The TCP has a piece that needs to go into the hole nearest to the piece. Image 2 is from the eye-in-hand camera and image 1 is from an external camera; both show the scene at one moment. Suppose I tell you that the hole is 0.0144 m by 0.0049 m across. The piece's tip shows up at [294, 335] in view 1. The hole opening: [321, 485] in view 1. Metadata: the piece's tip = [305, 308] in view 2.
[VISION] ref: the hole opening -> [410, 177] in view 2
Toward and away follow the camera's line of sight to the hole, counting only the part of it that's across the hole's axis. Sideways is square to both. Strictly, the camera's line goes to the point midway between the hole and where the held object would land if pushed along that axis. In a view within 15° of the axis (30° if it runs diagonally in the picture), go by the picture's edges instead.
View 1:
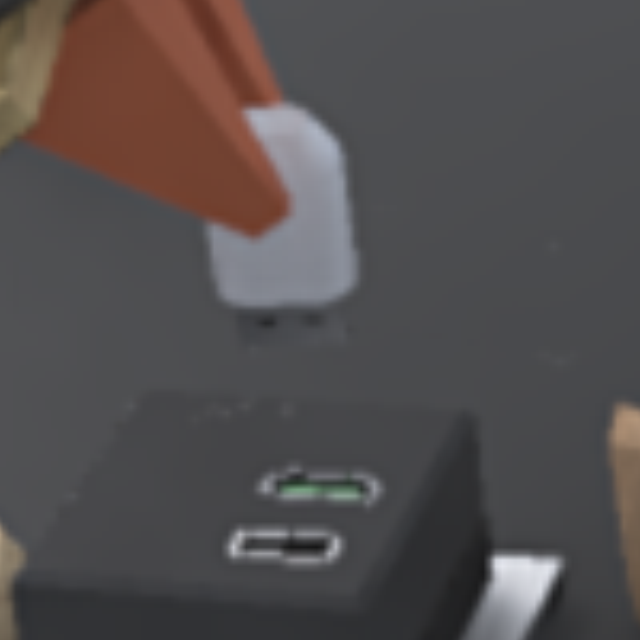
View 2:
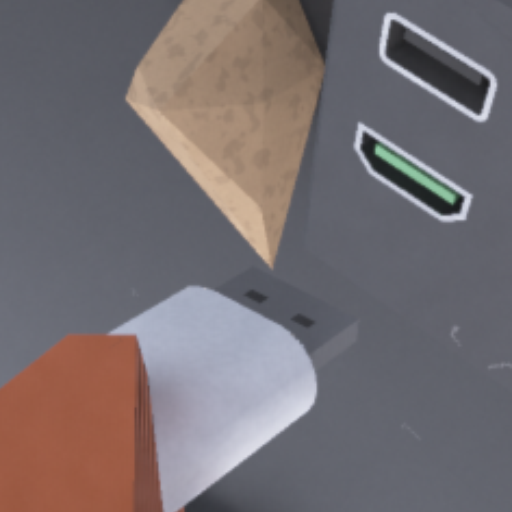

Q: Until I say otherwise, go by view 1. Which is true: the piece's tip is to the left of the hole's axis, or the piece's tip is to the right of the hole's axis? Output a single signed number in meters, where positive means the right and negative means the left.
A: -0.001
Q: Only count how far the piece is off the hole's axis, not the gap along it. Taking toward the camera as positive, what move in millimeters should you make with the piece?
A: 2 mm
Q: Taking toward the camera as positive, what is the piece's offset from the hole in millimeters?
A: -2 mm
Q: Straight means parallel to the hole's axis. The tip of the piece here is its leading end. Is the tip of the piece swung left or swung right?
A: It's swung right.
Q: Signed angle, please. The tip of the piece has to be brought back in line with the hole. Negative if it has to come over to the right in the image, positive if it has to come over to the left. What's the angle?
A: 2°
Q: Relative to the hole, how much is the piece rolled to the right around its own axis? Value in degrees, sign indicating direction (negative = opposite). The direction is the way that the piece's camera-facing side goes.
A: 13
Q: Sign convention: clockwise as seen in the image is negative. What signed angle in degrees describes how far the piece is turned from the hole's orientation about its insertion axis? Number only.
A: 13
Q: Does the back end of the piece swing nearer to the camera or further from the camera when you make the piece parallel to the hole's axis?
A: further
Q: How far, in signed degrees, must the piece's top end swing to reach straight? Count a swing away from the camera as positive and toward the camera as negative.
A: +12°
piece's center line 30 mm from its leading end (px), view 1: [268, 155]
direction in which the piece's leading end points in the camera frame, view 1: [0.15, 0.79, 0.60]
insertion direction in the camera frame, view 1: [0.12, 0.90, 0.42]
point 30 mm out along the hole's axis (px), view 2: [235, 335]
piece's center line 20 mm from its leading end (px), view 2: [167, 400]
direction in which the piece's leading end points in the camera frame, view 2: [0.57, -0.45, 0.68]
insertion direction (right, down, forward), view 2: [0.58, -0.61, 0.54]
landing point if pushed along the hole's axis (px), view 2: [423, 199]
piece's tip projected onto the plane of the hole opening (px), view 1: [309, 478]
